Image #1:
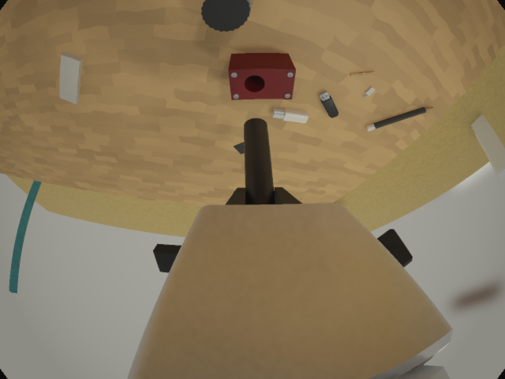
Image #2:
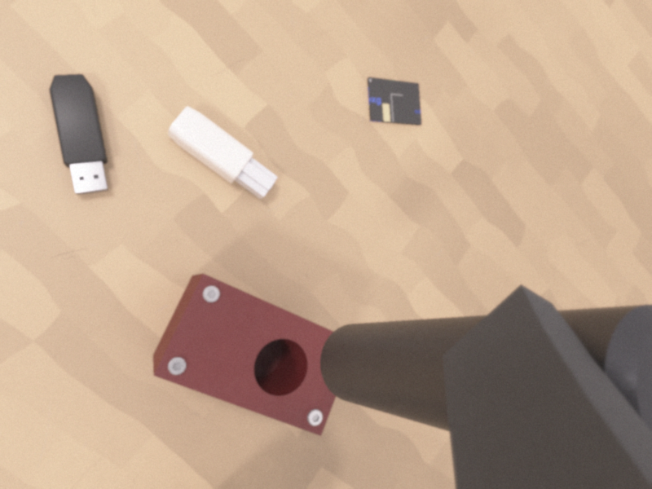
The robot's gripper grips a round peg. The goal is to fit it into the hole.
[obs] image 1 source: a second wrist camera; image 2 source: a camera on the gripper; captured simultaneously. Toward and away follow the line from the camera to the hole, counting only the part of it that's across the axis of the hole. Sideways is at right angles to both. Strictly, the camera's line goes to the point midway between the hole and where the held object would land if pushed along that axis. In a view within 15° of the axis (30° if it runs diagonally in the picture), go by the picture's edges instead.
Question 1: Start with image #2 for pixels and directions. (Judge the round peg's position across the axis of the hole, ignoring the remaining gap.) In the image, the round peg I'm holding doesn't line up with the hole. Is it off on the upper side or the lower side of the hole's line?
upper
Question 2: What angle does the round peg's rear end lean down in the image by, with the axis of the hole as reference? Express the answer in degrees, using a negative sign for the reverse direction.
-6
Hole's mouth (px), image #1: (254, 84)
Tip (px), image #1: (255, 124)
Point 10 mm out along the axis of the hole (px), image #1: (254, 89)
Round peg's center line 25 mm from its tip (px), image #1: (257, 147)
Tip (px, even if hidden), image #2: (351, 361)
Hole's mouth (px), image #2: (281, 367)
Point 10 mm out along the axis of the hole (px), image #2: (289, 372)
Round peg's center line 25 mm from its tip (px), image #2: (402, 367)
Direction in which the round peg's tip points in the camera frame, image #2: [-0.39, 0.21, 0.90]
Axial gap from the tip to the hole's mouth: 50.5 mm
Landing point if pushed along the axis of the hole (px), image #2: (295, 339)
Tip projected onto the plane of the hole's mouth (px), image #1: (253, 92)
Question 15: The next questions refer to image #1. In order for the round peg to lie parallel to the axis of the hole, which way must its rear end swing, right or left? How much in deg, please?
1° left
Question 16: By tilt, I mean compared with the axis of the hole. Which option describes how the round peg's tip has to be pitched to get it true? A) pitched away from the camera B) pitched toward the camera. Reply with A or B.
A
